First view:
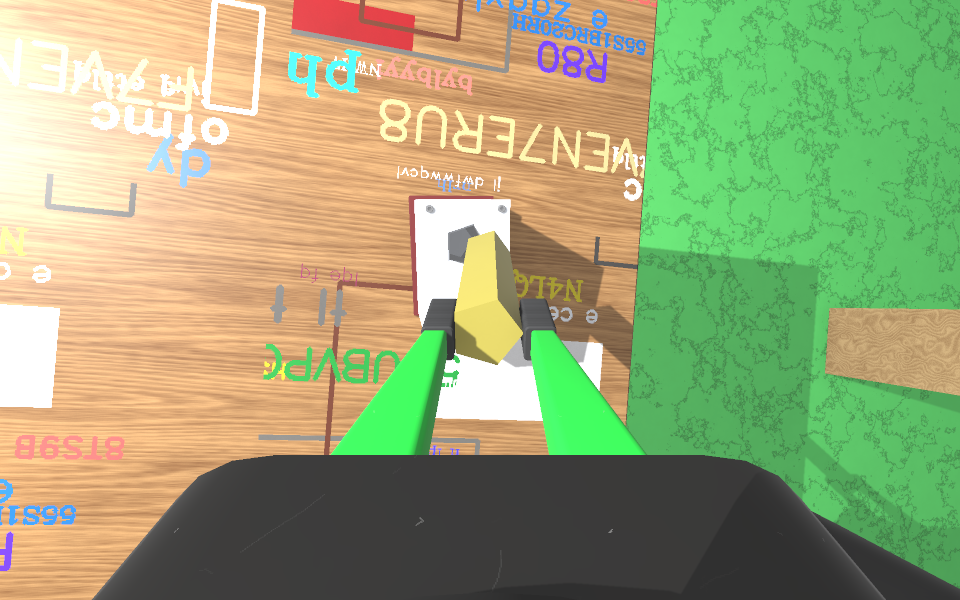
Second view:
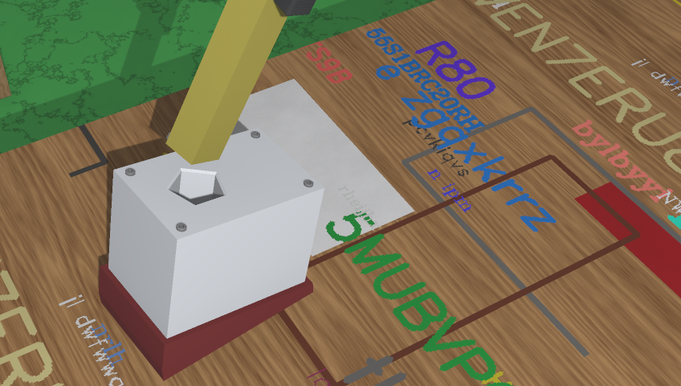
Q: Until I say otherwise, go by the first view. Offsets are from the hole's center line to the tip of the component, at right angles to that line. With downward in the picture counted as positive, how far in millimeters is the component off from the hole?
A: +2 mm

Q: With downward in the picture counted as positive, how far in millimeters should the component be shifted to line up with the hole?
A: -2 mm

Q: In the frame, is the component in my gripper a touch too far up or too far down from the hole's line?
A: down

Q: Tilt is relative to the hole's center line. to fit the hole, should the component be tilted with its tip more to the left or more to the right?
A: left

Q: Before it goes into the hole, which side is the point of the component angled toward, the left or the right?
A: It's angled toward the right.

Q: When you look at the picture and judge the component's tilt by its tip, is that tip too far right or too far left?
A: The tip is too far right.

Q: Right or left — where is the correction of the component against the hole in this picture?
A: Left

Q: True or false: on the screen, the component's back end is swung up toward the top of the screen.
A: False
